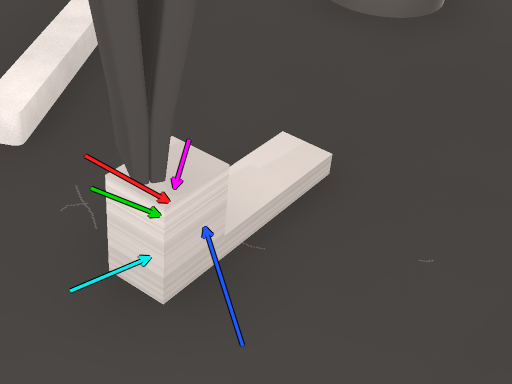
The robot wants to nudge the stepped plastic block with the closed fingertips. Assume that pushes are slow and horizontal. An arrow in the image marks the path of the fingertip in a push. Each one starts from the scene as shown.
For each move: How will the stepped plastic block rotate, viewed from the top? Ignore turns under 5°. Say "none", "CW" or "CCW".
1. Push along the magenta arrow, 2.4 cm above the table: CCW
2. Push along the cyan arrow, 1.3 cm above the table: none
